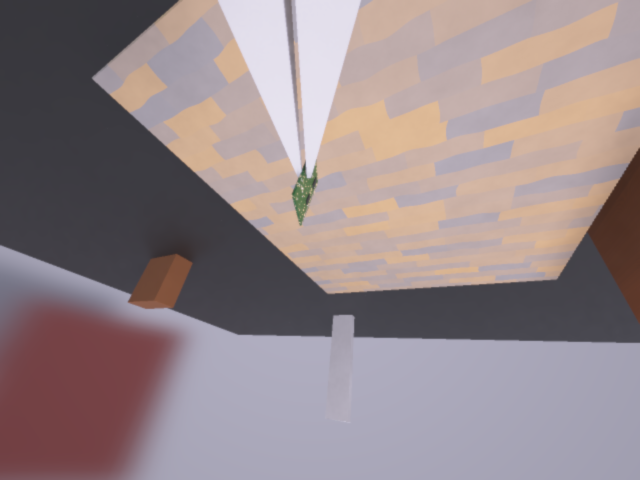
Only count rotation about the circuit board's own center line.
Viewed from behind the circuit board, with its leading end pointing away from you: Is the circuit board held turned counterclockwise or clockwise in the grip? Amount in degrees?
19 degrees clockwise

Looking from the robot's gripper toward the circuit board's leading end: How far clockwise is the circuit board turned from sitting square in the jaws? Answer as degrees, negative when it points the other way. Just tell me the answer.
19

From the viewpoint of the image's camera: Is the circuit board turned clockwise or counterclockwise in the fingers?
Clockwise
